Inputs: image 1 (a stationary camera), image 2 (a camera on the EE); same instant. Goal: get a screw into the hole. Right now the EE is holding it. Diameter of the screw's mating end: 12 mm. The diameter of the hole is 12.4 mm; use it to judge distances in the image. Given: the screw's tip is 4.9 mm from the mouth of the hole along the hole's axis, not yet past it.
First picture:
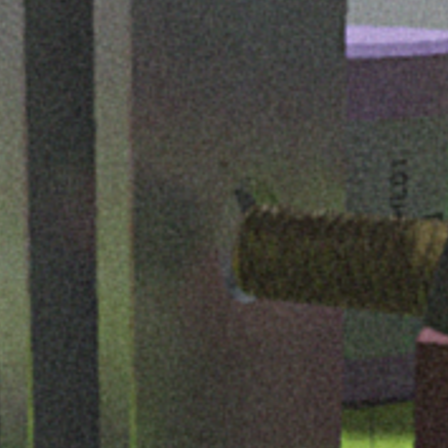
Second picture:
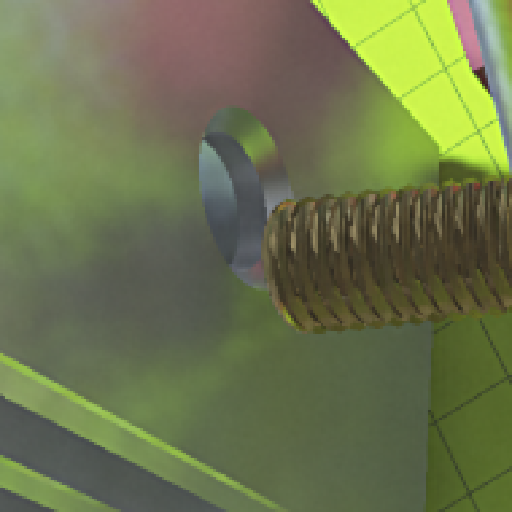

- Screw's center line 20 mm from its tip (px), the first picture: (399, 265)
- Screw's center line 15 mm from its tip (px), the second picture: (449, 251)
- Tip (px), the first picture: (254, 250)

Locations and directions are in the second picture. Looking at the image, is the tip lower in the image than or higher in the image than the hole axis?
Lower

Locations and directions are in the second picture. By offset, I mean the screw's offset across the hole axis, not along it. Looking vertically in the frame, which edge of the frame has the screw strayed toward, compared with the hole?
The bottom edge
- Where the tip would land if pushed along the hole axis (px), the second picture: (244, 274)
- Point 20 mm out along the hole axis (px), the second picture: (453, 171)
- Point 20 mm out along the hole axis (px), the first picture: (391, 252)
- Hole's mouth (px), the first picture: (250, 239)
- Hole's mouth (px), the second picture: (250, 199)
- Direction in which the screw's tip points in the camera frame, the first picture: [-0.84, -0.12, 0.54]
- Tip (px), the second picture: (294, 268)
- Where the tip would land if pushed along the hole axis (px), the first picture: (220, 247)

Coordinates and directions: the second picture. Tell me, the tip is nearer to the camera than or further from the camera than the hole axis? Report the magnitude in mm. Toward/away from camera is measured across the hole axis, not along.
Nearer, 3.6 mm

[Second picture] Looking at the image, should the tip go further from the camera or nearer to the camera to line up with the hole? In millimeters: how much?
Further, 3.6 mm
